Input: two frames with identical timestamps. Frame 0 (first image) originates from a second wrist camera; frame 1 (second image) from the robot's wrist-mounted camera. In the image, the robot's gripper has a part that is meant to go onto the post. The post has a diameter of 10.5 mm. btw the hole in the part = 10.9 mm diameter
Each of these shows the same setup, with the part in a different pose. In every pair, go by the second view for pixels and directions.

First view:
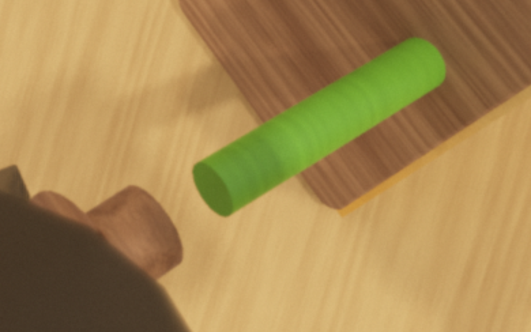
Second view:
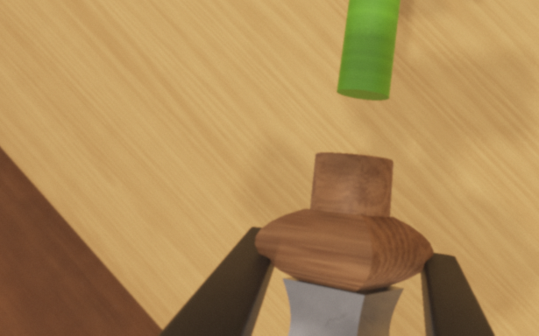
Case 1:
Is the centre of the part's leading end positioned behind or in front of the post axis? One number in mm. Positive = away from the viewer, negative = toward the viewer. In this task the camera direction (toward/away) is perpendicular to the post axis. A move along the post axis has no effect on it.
0

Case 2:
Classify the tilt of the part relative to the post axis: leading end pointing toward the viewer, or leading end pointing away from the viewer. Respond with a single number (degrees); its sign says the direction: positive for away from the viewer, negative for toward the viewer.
0.4

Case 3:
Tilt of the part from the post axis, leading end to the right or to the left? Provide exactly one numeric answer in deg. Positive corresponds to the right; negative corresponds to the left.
-2.4
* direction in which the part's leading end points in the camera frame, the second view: [0.09, -0.97, 0.22]

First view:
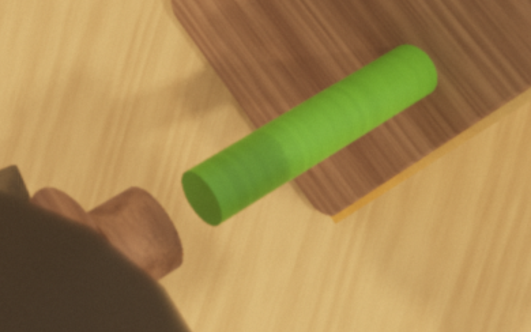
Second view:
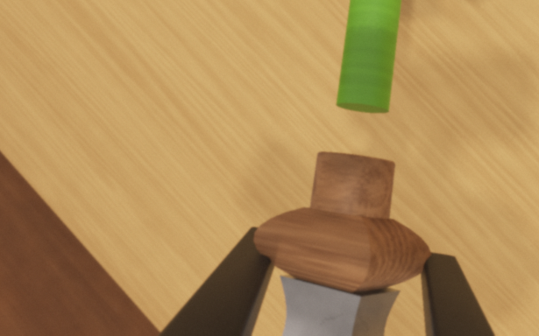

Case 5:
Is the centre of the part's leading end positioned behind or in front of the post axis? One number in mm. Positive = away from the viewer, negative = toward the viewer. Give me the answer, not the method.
0

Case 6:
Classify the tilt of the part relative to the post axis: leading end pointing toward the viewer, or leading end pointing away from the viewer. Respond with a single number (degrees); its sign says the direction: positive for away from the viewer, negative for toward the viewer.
0.0

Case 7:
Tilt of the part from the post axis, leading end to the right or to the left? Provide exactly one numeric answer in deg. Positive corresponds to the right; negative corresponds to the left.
0.0
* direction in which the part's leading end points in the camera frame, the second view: [0.13, -0.97, 0.21]

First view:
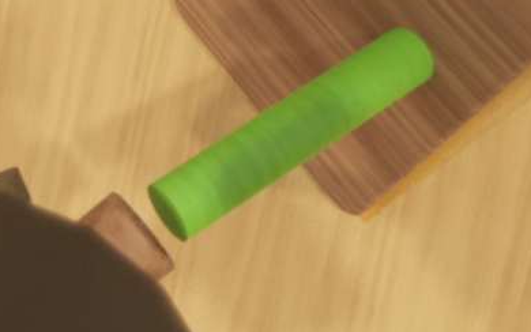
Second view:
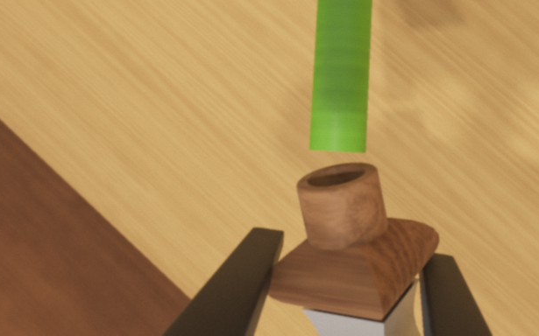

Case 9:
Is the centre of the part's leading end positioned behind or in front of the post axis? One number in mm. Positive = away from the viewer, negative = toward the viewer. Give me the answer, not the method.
0

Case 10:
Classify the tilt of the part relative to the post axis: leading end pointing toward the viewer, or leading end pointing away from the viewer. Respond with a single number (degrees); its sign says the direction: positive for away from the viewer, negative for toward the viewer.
-14.6

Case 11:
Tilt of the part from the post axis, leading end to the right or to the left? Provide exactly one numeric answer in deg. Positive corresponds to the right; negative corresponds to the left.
-14.2
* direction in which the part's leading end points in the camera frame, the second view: [-0.20, -0.97, -0.11]

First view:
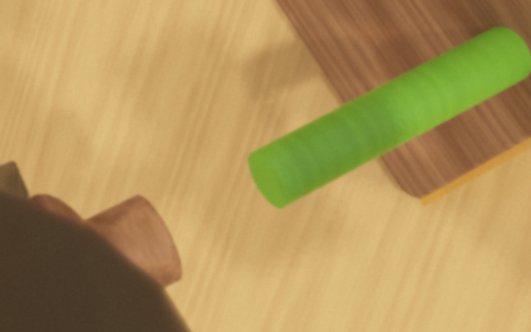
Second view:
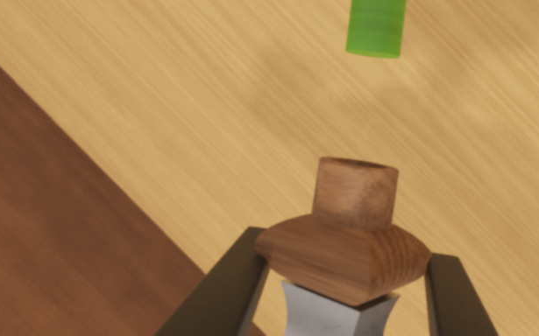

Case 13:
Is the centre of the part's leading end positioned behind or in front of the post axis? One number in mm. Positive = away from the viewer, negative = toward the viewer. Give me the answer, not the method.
0

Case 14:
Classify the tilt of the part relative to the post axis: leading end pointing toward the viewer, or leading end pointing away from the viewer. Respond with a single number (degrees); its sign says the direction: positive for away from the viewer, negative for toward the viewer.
0.0

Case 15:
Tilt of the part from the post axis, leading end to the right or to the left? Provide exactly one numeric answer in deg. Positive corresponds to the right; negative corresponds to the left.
1.2
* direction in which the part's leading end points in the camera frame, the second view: [0.15, -0.99, 0.06]
